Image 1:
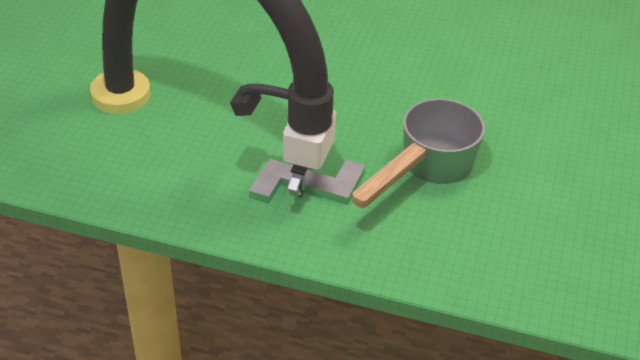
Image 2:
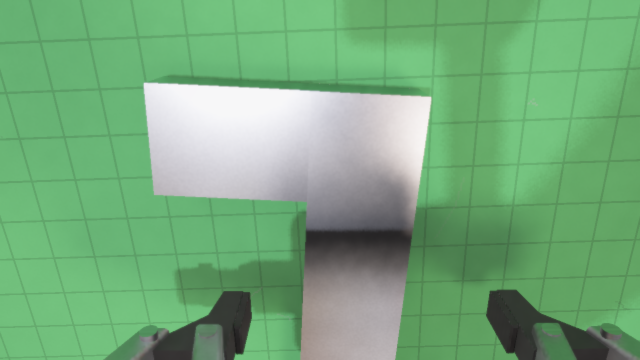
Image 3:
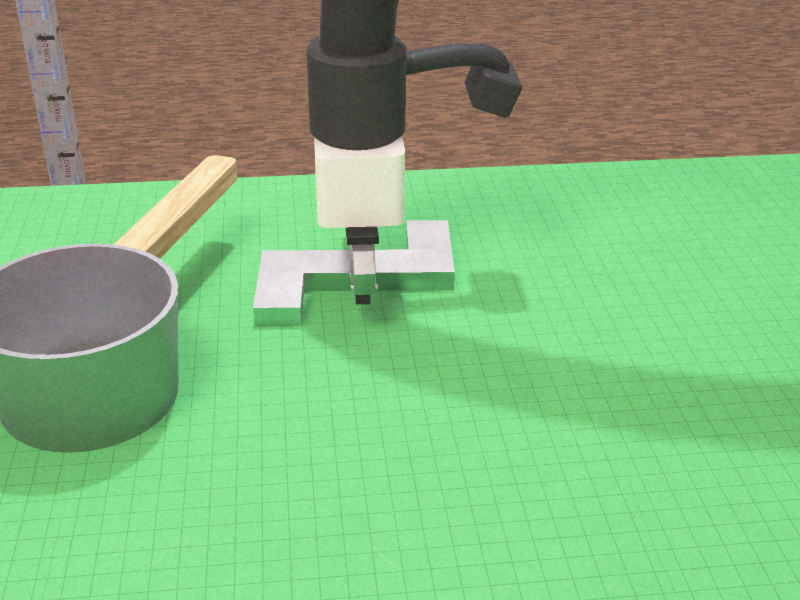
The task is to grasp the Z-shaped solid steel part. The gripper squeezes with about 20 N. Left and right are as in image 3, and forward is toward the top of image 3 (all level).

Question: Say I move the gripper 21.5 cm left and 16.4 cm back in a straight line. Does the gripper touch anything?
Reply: Yes
